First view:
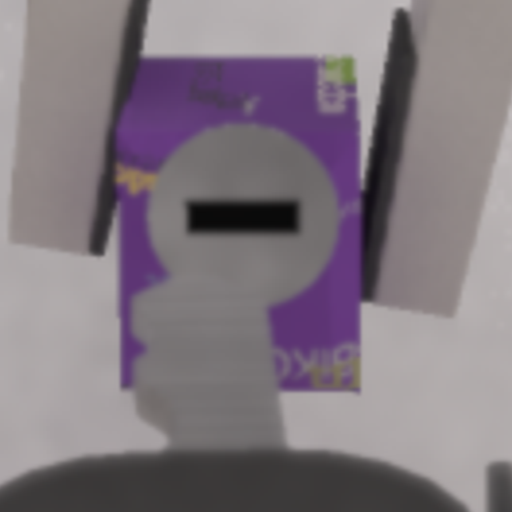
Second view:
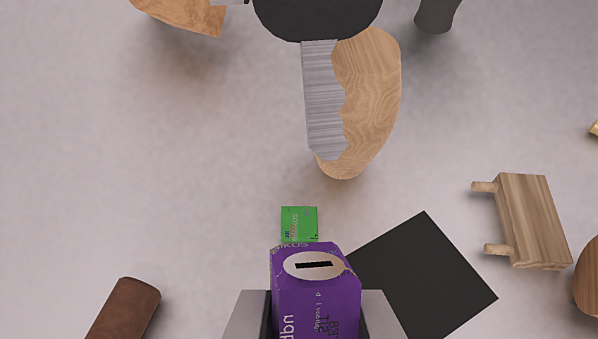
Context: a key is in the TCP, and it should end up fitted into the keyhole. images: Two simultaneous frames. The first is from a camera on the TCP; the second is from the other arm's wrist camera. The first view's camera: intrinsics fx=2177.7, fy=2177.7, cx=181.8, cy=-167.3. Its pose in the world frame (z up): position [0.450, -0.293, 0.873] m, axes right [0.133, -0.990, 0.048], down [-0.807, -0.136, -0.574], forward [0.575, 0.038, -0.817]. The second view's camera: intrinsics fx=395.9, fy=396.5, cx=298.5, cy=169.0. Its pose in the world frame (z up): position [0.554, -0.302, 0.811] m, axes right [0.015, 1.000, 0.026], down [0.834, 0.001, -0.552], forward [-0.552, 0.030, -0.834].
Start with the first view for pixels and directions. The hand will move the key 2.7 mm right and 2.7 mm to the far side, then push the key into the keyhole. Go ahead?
No. Swing the key's rear end 5° left and 3° to the near side, pivoting on its leading end. Then make that move, and slide it straight in.
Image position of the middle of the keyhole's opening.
(243, 216)
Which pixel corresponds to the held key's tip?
(194, 294)
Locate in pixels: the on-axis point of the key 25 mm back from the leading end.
(209, 485)
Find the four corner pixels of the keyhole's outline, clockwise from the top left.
(185, 199), (301, 199), (301, 234), (185, 233)
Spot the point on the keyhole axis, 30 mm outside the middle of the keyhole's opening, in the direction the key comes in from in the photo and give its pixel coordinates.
(229, 364)
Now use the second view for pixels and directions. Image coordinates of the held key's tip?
(329, 159)
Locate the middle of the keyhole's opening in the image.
(313, 264)
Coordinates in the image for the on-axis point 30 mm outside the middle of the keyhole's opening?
(316, 138)
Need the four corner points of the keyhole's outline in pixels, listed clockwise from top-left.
(294, 263), (330, 260), (333, 266), (296, 268)
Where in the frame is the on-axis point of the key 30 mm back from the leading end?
(319, 11)
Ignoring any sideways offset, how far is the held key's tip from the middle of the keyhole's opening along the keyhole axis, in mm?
25.8 mm
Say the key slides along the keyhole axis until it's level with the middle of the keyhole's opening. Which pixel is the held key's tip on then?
(326, 270)
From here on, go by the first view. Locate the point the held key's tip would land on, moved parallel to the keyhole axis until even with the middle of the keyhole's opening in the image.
(212, 178)
